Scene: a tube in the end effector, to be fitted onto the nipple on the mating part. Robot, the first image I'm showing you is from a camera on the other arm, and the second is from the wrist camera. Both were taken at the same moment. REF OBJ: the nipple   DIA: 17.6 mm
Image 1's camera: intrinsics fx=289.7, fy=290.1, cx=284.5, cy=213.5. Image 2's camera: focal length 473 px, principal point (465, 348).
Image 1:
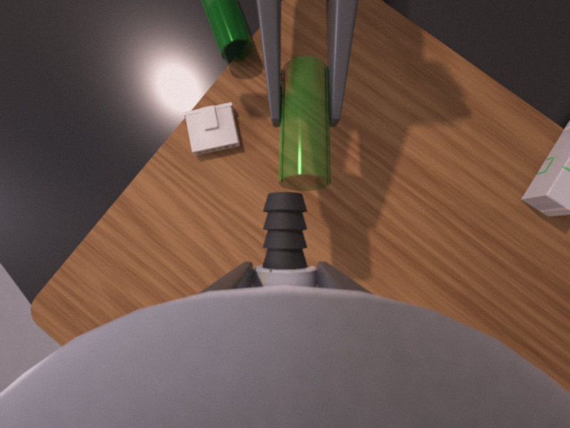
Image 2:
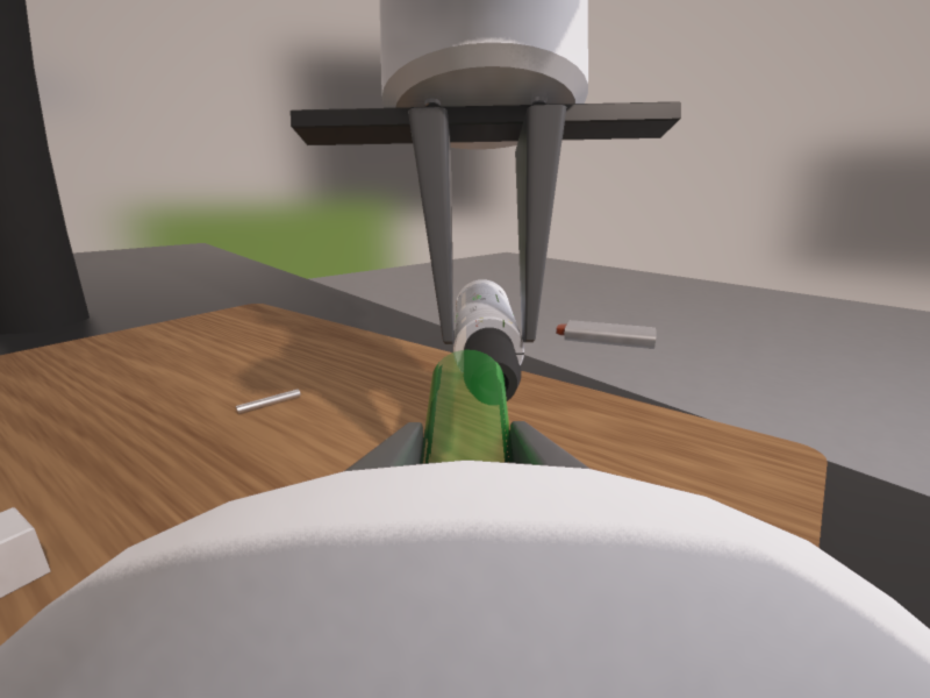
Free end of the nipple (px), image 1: (285, 194)
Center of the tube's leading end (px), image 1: (304, 183)
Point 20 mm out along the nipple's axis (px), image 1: (285, 144)
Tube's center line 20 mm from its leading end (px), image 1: (304, 136)
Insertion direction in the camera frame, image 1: [0.00, 1.00, -0.07]
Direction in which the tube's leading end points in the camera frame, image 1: [-0.02, 0.97, -0.22]
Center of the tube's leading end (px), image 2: (467, 381)
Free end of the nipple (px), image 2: (493, 384)
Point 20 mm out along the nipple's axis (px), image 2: (498, 415)
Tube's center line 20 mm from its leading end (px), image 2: (467, 424)
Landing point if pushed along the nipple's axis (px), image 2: (467, 376)
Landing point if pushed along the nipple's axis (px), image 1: (304, 193)
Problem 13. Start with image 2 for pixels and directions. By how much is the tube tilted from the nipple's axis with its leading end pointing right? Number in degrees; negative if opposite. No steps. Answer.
1.4
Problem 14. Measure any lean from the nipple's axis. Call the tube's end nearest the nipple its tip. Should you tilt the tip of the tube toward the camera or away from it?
away
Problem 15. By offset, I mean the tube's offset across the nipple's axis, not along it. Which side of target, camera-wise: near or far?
Near.
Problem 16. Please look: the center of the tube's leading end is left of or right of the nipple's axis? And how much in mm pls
7 mm left
